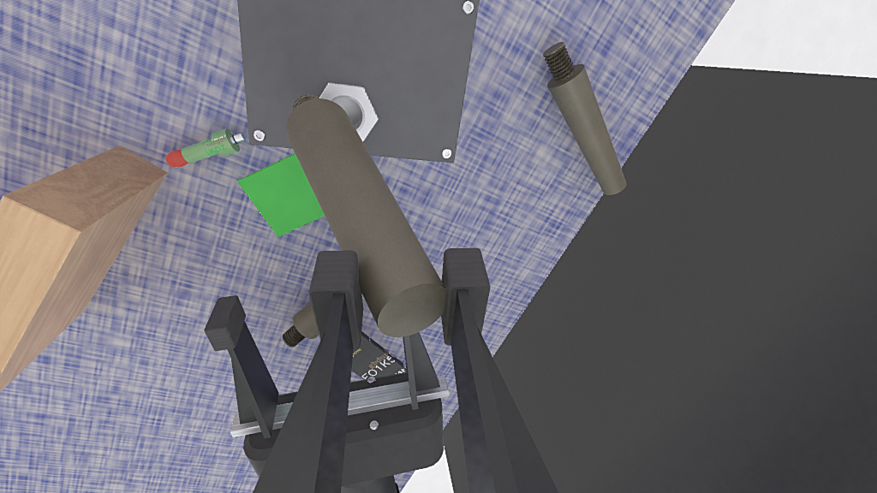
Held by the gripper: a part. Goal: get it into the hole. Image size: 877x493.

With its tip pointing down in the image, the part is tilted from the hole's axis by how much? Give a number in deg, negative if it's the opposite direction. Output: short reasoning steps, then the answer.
Tip at (309, 110)
50 mm back along its center line: (336, 161)
If it were straight, that would be at (294, 132)
The difference has a component of 33.2 px down in the image
At about 2.71 px/mm, that's 33.2 / 2.71 = 12.3 mm
Its rear end leans asin(12.3 / 50) = 14° that way, so its tip points up in the image
Answer: -14
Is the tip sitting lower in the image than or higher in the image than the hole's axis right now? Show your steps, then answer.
Tip at (309, 110), hole at (345, 115)
Gap along the axis ≈ 11.0 mm
Pushed straight in, it lands at (312, 107)
Its miss has a component of 9.6 px up in the image
Scale that way ≈ 2.09 px/mm
Offset = 9.6 / 2.09 = 4.6 mm
Answer: Higher
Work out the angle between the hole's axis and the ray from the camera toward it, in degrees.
9
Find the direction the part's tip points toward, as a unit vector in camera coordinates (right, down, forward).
[-0.43, -0.63, 0.65]
